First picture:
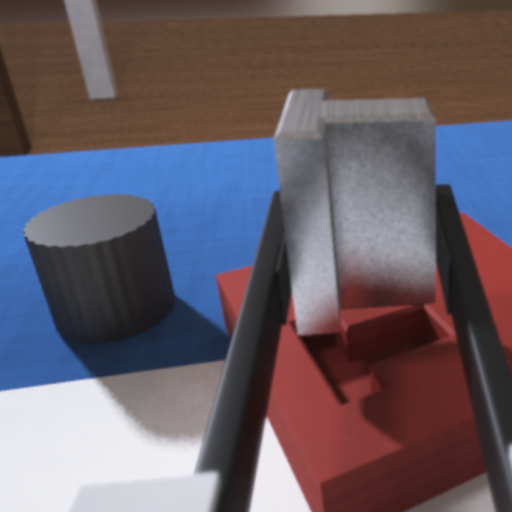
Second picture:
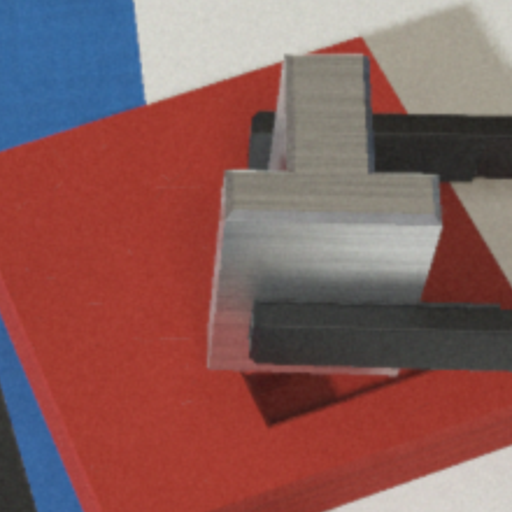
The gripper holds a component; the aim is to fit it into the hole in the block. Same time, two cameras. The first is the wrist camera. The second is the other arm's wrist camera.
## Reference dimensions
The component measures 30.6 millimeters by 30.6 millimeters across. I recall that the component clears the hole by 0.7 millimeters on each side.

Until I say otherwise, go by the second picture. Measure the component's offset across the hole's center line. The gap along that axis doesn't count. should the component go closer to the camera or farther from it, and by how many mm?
farther from the camera, 3 mm

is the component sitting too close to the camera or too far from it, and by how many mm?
too close to the camera, 3 mm

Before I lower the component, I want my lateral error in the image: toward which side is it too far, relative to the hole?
The left.

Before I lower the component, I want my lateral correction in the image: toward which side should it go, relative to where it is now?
The right.

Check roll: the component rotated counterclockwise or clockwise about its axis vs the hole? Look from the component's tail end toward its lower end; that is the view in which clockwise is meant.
Clockwise

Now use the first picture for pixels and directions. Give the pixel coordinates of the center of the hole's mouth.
x=378, y=337

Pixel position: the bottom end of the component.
x=368, y=295

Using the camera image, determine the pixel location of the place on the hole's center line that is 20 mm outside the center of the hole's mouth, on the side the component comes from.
x=375, y=266

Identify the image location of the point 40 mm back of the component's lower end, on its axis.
x=359, y=136

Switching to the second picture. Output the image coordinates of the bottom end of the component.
x=299, y=296

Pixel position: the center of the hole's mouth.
x=318, y=316

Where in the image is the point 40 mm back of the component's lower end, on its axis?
x=325, y=157

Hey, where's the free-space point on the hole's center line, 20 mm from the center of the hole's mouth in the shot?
x=331, y=254

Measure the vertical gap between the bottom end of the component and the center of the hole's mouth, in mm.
9 mm

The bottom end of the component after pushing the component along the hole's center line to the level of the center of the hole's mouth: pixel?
x=294, y=325

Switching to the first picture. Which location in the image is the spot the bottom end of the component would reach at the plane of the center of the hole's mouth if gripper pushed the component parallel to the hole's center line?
x=370, y=327
